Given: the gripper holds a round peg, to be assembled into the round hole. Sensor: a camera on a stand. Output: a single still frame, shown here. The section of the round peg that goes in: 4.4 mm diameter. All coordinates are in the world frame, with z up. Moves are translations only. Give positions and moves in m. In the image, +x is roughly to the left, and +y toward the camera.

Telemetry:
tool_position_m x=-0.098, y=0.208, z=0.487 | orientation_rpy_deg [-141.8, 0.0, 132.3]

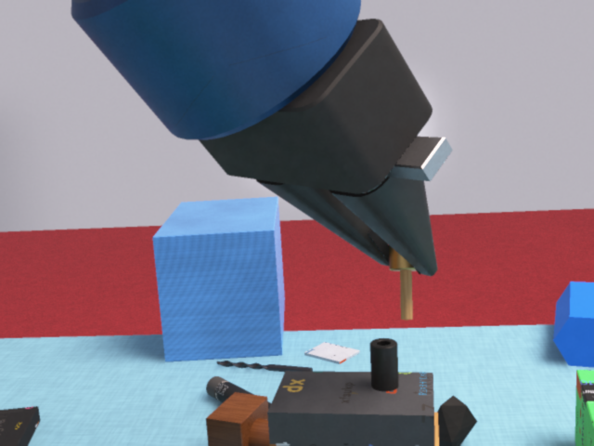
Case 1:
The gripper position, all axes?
x=-0.098, y=0.208, z=0.487
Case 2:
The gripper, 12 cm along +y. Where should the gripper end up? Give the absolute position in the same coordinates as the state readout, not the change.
x=-0.098, y=0.328, z=0.487
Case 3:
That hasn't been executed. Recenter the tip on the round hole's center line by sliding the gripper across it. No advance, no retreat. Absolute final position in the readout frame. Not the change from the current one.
x=-0.089, y=0.202, z=0.487
